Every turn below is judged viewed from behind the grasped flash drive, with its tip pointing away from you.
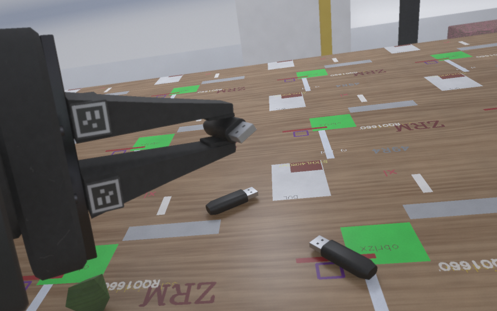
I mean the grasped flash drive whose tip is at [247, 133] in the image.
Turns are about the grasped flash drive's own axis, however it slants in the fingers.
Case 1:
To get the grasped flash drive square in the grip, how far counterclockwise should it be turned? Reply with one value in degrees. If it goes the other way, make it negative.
30
